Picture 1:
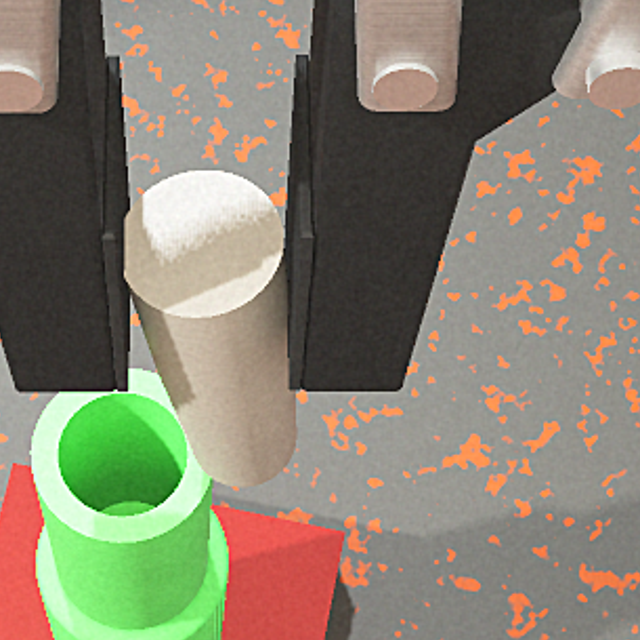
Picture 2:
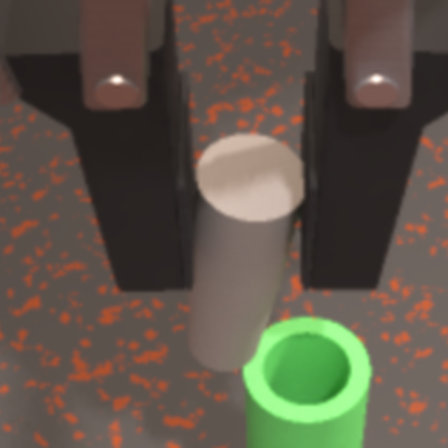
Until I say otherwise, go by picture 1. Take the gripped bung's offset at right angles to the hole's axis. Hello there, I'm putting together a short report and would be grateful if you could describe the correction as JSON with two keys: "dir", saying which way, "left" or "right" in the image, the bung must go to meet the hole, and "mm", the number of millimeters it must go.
{"dir": "left", "mm": 14.0}
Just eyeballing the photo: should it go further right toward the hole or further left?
It should go further left.
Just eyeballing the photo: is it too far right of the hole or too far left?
It's too far right.
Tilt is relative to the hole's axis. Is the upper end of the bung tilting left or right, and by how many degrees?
Left, 7 degrees
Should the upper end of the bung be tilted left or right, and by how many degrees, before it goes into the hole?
Right, 7 degrees
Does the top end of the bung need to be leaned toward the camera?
Yes
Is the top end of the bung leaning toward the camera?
No
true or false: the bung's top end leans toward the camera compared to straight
false
